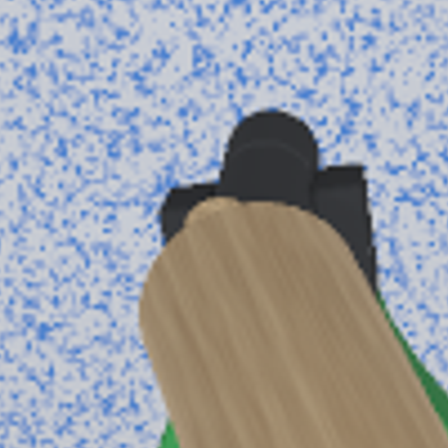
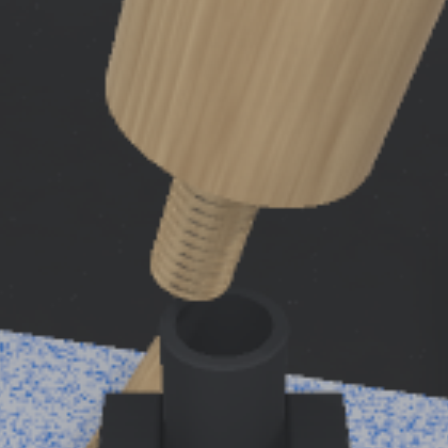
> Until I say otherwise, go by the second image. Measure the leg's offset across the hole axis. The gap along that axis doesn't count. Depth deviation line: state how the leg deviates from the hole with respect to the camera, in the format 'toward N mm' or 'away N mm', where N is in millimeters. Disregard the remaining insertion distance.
away 6 mm
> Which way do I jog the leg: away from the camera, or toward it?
toward
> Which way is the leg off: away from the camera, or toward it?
away
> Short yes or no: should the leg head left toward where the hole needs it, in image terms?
No
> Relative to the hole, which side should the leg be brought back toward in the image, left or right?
Right
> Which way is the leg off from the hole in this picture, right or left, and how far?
Left, 4 mm
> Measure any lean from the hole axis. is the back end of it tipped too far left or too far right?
right
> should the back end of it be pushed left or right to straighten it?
left
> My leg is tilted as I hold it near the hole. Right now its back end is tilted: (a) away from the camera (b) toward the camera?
b
